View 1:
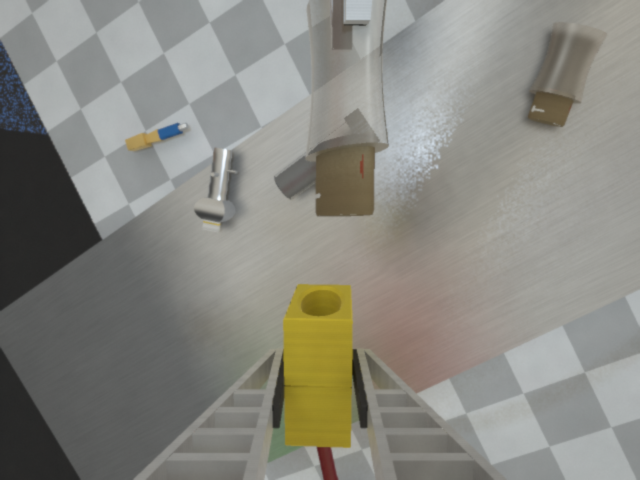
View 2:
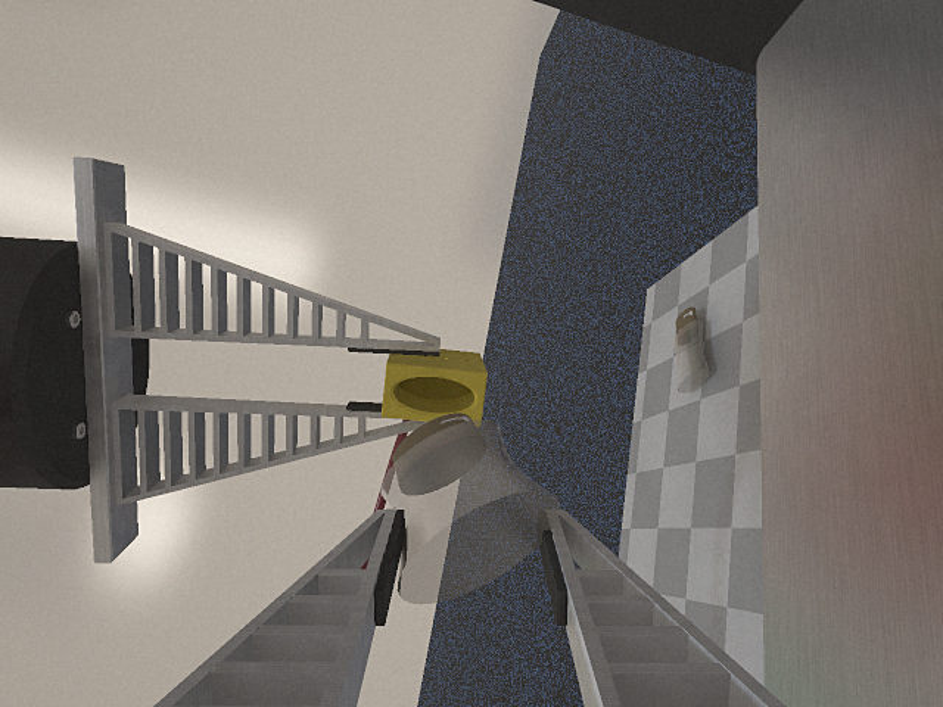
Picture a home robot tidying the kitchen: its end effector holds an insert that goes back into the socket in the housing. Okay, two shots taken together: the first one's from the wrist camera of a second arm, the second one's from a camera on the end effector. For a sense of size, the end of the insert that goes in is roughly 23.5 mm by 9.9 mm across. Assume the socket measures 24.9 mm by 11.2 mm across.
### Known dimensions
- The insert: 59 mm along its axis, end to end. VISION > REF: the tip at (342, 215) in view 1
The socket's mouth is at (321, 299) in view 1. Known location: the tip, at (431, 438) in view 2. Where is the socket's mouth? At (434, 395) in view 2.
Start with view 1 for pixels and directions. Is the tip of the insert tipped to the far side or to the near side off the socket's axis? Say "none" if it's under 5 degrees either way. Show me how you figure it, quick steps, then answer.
If it were straight, the insert would be seen about 83° from end-on
It's seen about 92° from end-on
Its rear end leans 92 - 83 = 9° to the far side, so its tip points to the near side
=> Near side

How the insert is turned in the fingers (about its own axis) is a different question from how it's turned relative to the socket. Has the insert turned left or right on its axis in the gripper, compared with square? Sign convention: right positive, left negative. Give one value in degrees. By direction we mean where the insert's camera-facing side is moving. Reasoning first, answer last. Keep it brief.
Across its tip, its midline runs from (328, 215) to (356, 216)
Square in the fingers, that would run from (325, 215) to (360, 215)
So it's rolled about 28° right
=> 28

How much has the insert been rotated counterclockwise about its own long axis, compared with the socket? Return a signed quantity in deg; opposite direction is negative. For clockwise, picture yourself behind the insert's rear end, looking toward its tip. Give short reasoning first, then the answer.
Across its tip, its midline runs from (328, 215) to (356, 216)
Matched to the socket, that would run from (325, 215) to (360, 215)
So it's rolled about 35° counterclockwise
=> 35
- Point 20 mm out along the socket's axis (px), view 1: (321, 228)
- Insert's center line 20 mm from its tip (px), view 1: (343, 140)
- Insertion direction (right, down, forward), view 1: [0.00, 0.98, 0.17]
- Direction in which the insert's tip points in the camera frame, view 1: [-0.01, 1.00, 0.02]
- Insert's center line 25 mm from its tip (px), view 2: (447, 474)
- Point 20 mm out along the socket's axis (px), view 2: (434, 414)
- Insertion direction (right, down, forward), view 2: [-0.06, -0.18, 0.98]
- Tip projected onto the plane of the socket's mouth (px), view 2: (432, 414)
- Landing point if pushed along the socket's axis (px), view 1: (342, 299)
